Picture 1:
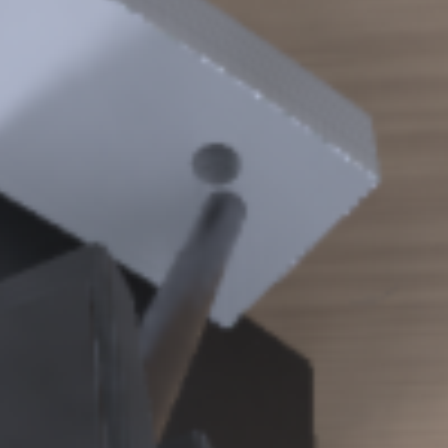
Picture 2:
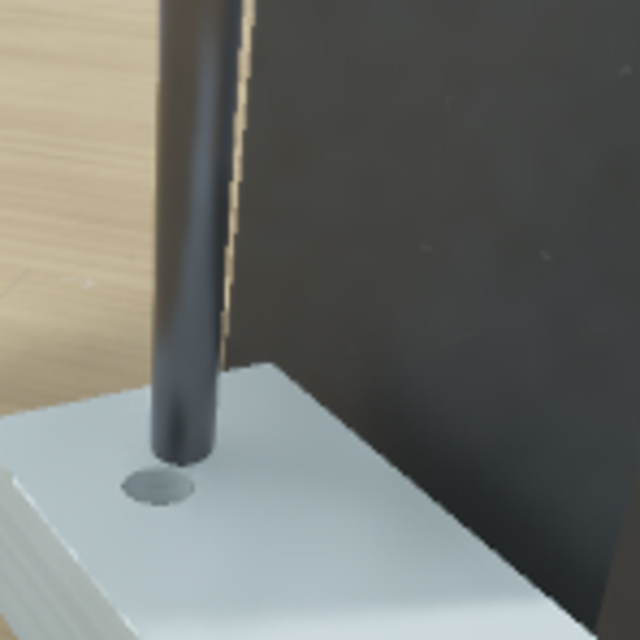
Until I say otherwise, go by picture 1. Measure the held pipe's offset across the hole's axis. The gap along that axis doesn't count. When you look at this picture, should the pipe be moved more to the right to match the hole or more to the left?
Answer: left
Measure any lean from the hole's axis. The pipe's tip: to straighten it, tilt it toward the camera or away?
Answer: Toward, by 17°.
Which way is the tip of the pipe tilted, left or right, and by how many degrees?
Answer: Right, 7 degrees
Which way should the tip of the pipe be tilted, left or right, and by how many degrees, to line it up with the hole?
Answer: Left, 7 degrees
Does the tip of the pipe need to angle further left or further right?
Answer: Further left
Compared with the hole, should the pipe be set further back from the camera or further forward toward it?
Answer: Further forward
